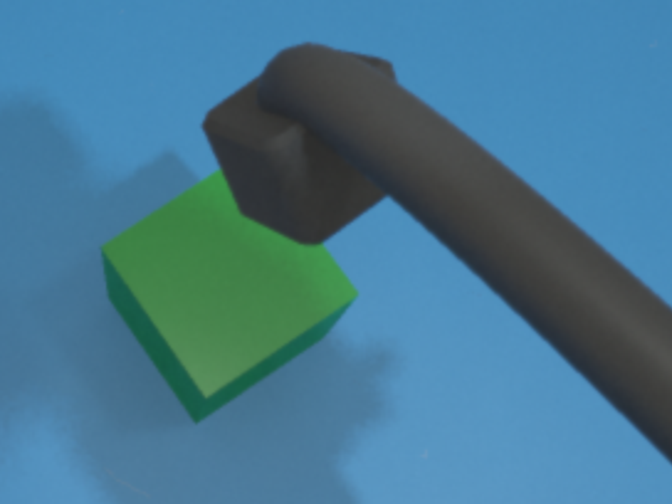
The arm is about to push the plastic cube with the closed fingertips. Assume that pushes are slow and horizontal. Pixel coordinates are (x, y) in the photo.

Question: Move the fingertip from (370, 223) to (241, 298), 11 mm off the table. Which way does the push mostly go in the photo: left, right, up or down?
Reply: left

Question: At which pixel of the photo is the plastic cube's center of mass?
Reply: (221, 296)

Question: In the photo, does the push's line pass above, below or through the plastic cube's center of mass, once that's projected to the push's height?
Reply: Through it

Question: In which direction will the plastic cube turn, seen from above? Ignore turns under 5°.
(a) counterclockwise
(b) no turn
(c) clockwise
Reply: b
